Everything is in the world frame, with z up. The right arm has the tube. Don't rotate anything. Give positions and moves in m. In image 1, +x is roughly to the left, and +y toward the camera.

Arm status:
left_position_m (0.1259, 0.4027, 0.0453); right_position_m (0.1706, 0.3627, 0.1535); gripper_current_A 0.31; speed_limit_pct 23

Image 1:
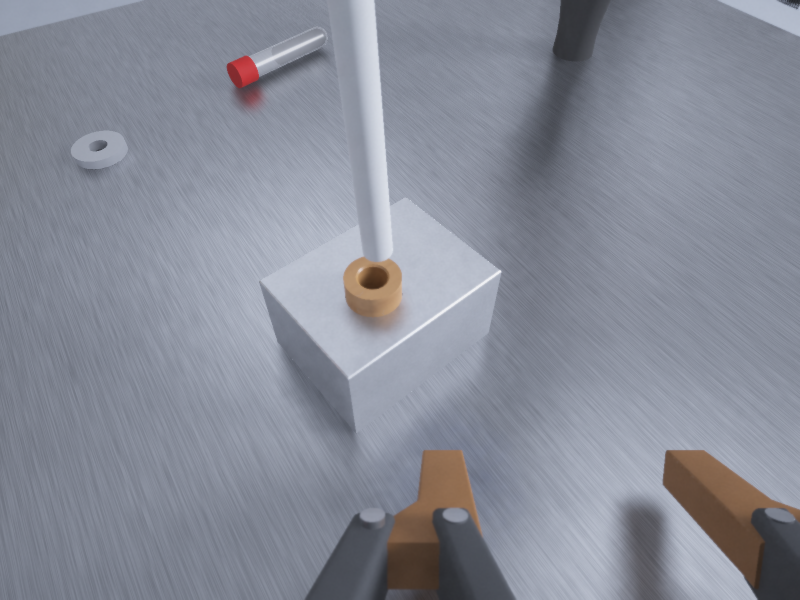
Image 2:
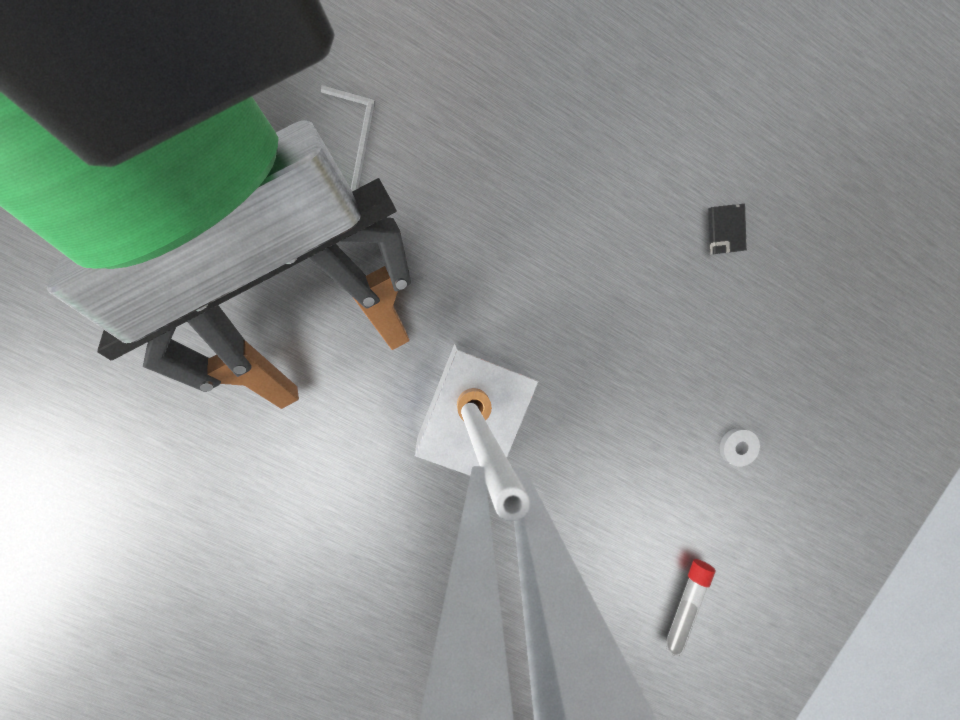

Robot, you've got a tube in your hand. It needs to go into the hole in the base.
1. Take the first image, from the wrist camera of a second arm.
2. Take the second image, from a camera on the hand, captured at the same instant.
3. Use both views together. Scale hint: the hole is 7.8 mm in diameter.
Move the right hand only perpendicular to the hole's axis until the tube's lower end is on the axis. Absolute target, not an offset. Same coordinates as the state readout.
(0.1722, 0.3597, 0.1535)
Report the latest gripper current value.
0.31 A
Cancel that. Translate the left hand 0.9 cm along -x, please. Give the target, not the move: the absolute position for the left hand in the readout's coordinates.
(0.1169, 0.4027, 0.0453)
